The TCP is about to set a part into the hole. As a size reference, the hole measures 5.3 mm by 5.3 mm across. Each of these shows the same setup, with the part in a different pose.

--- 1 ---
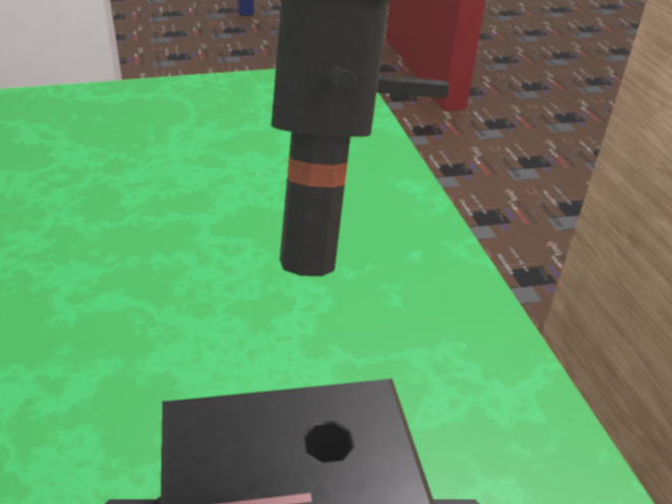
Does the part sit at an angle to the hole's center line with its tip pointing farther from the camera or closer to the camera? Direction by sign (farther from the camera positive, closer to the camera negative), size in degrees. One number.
-18

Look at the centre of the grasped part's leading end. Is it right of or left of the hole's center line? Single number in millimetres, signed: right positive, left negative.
-3.0

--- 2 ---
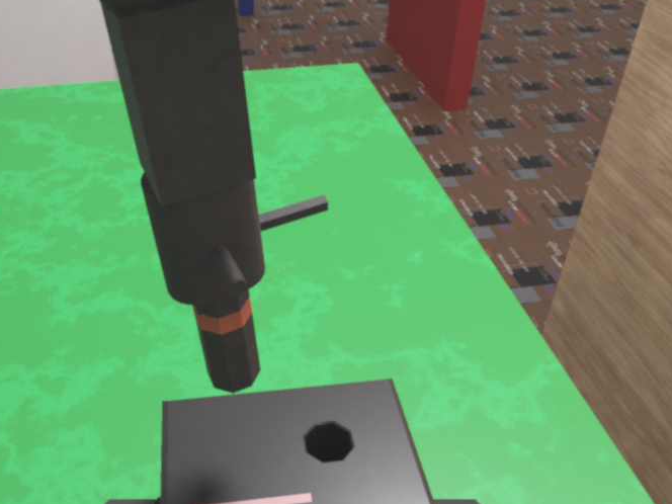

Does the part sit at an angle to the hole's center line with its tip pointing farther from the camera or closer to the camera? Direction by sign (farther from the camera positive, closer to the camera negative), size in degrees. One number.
3

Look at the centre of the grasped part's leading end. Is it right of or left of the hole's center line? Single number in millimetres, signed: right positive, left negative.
-10.2

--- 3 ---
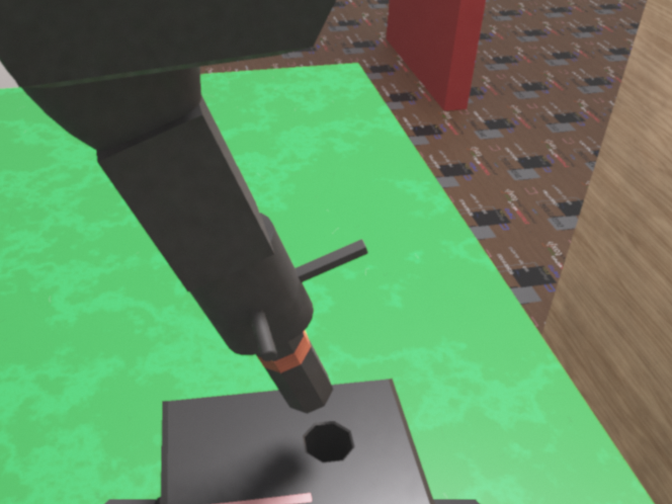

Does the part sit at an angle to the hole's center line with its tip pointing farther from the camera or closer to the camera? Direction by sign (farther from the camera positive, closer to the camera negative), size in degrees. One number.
12

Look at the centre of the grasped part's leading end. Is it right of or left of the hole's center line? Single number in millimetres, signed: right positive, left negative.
-2.3

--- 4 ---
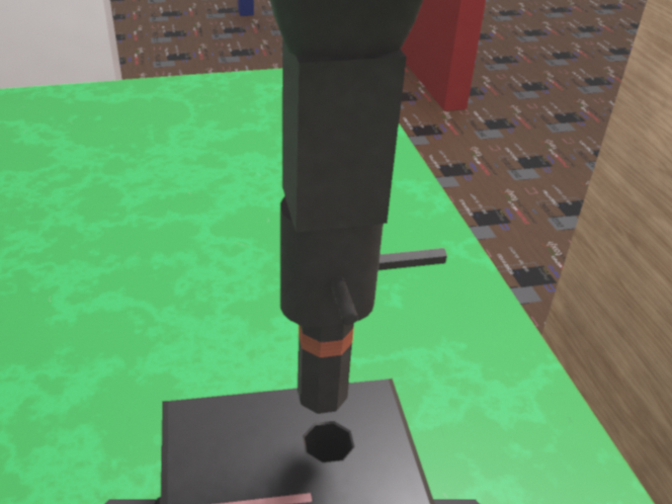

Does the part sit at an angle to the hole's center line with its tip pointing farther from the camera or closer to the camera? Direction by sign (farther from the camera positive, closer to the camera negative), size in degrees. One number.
1

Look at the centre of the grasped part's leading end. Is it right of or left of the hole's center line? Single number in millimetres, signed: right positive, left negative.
-1.0

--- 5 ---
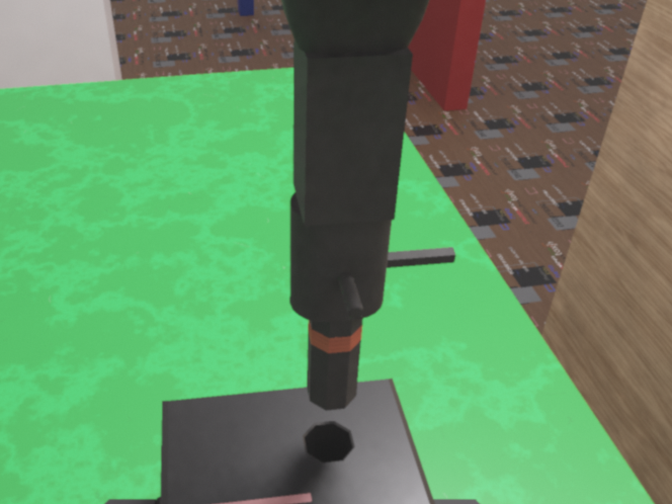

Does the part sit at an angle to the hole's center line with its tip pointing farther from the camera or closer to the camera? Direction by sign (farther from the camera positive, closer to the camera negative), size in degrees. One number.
0

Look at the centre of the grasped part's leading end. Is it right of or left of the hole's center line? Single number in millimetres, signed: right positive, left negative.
0.0

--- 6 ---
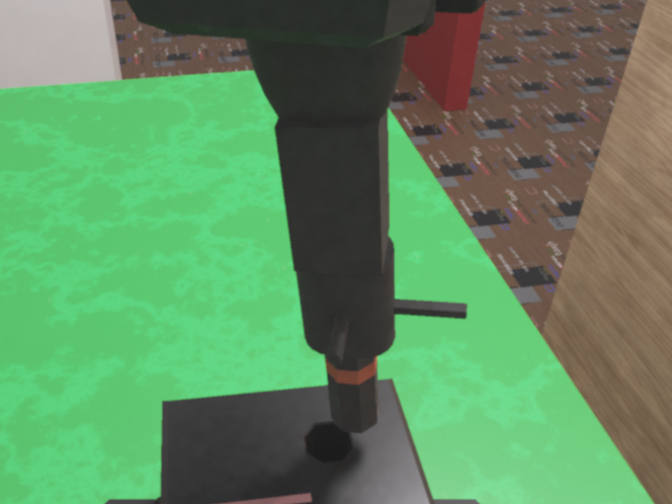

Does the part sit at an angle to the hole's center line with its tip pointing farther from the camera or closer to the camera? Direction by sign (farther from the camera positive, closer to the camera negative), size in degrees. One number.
4

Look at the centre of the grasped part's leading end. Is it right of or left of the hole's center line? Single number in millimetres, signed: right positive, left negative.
2.8

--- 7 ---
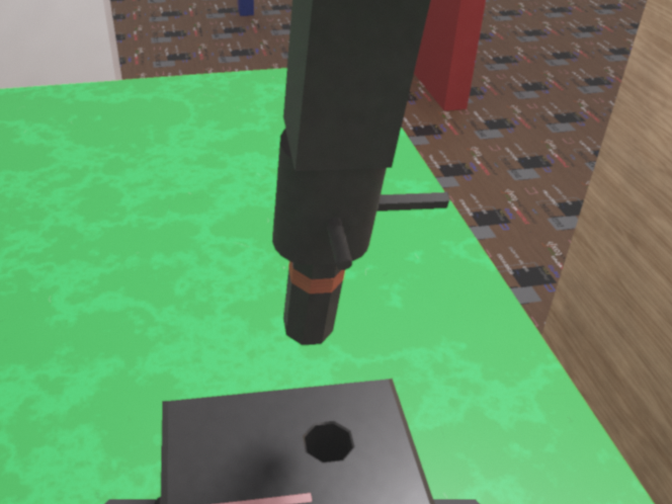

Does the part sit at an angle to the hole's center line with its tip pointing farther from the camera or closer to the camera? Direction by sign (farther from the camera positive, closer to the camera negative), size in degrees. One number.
10

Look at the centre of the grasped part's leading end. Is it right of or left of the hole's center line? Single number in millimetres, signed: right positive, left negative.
-2.8

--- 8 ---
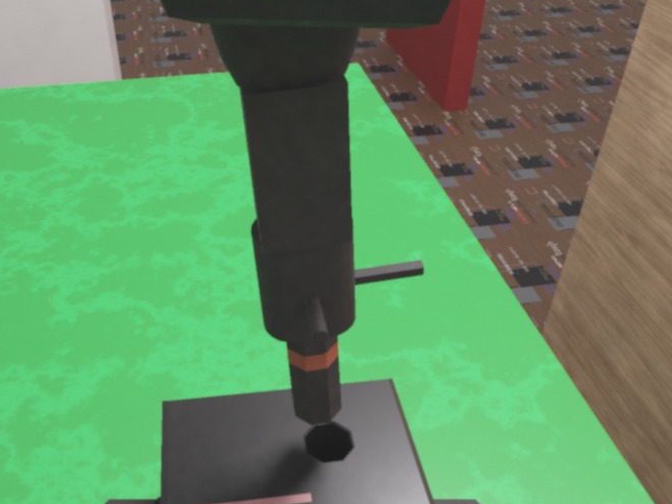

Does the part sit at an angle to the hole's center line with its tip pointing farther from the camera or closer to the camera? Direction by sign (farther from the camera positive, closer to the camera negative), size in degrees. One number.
1

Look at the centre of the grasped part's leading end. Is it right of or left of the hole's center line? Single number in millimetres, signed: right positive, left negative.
-1.5
